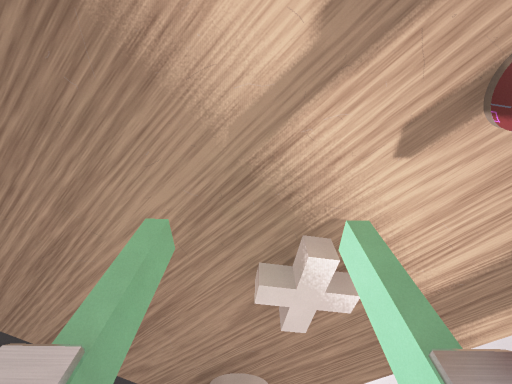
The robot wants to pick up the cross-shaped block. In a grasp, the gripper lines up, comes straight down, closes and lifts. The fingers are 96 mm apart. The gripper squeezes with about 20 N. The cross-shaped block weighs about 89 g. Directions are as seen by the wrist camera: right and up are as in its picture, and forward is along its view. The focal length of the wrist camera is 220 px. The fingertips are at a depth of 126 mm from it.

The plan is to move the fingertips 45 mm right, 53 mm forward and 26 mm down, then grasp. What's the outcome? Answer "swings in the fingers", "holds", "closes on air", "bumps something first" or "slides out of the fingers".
holds
